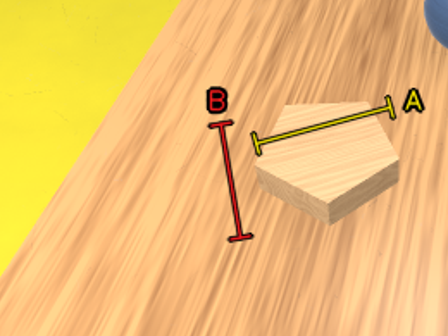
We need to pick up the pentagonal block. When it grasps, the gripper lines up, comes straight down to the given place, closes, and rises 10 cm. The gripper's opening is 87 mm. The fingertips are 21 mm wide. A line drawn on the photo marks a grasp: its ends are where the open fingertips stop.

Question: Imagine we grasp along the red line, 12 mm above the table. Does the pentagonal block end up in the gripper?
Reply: No
